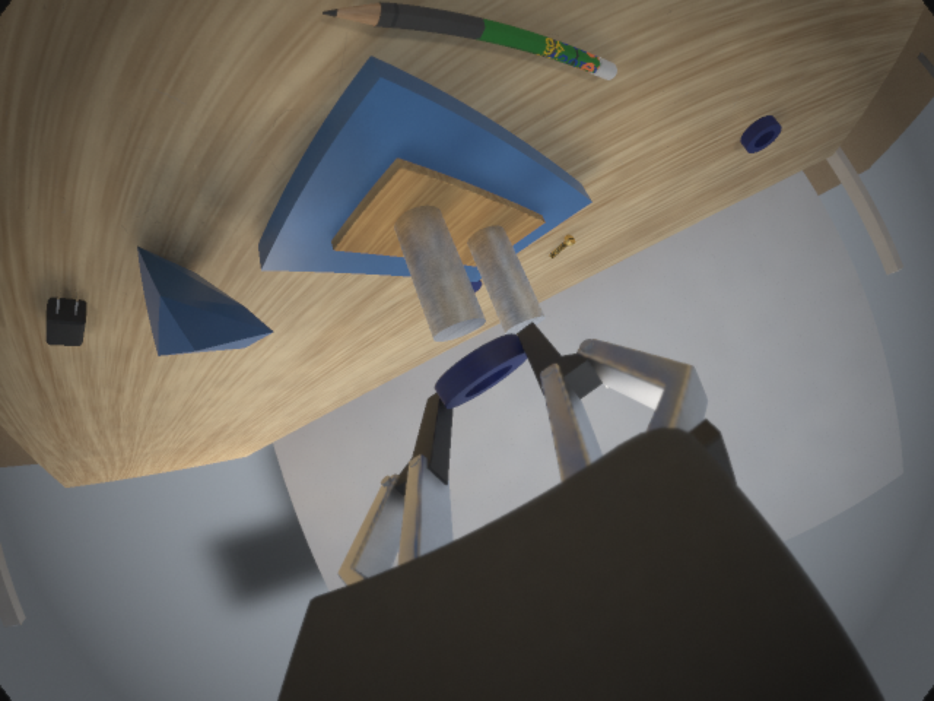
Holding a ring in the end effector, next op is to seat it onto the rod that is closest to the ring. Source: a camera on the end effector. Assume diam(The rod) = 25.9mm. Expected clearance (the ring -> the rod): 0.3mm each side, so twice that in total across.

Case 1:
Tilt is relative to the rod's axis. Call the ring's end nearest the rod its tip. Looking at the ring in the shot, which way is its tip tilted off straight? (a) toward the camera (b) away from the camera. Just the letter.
b

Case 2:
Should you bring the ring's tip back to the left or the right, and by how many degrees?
The right, 12°

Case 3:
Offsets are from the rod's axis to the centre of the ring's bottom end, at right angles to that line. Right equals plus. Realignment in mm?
-1.7 mm
